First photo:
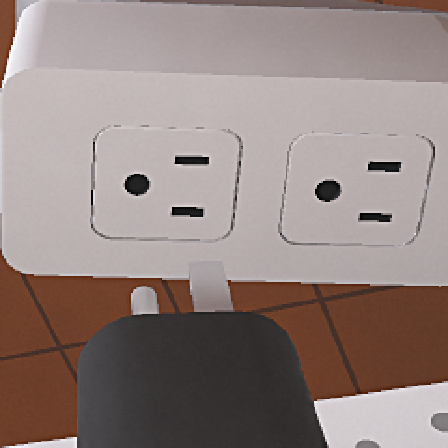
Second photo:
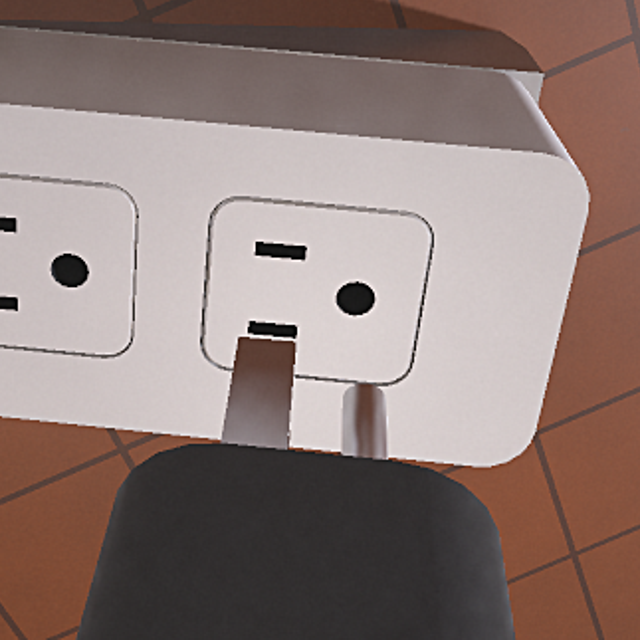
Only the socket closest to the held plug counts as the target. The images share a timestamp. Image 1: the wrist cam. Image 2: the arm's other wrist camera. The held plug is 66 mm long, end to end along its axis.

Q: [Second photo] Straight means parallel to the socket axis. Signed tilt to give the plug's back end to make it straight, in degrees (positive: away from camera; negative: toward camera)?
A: -5°
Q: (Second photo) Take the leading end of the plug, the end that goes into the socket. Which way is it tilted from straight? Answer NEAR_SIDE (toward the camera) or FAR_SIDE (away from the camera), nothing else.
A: NEAR_SIDE
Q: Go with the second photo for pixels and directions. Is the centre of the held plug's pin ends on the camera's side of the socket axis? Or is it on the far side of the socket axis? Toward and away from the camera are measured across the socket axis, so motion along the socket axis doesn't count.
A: Camera's side
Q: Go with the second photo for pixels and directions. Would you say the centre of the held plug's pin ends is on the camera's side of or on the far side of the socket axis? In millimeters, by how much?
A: Camera's side, 4.3 mm
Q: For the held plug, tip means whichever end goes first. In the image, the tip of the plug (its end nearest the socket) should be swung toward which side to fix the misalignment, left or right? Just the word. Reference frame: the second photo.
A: left
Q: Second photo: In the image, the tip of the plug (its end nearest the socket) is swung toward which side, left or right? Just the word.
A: right
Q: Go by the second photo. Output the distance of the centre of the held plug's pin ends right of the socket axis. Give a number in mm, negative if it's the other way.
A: -0.5
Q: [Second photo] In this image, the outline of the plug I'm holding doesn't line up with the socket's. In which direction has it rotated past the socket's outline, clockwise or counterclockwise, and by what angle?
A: Counterclockwise, 2°.
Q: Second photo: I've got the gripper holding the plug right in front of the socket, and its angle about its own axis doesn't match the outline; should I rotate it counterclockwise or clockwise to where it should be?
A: Rotate it 2° clockwise.
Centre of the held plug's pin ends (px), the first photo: (175, 295)
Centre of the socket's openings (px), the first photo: (165, 185)
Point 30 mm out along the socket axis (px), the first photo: (172, 281)
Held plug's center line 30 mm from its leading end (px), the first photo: (194, 414)
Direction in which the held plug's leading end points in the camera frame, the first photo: [-0.07, -0.30, 0.95]
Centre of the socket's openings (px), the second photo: (313, 294)
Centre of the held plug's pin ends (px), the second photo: (311, 391)
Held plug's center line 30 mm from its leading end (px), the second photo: (296, 630)
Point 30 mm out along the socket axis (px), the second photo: (315, 432)
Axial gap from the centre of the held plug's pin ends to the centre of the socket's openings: 28.5 mm
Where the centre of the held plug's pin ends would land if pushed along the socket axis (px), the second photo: (309, 267)
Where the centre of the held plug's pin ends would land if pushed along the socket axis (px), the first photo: (168, 202)
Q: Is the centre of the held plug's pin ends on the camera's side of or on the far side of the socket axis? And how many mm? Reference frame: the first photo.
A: Far side, 4.3 mm
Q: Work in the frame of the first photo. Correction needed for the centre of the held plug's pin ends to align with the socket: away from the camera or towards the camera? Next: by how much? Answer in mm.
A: Towards, 4.3 mm
